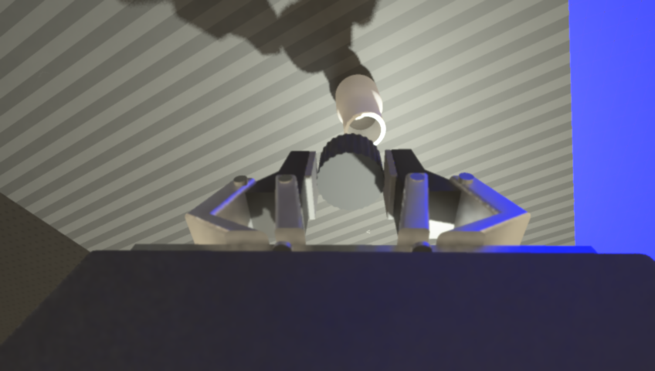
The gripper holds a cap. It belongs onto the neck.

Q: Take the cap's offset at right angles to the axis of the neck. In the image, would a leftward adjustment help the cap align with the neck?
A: No
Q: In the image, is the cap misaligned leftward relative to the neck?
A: Yes
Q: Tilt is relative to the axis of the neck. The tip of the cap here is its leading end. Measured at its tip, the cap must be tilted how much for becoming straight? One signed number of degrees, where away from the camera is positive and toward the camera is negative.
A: -6°
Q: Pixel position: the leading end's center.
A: (350, 161)
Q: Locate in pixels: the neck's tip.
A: (364, 131)
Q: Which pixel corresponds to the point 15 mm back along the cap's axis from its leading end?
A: (350, 178)
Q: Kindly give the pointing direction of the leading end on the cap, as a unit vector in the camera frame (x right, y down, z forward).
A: [0.06, -0.54, 0.84]
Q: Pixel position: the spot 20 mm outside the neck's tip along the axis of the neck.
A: (369, 151)
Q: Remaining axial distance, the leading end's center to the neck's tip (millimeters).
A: 27 mm
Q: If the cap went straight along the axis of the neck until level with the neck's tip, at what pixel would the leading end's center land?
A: (346, 132)
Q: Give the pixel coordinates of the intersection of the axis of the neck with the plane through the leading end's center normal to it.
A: (370, 159)
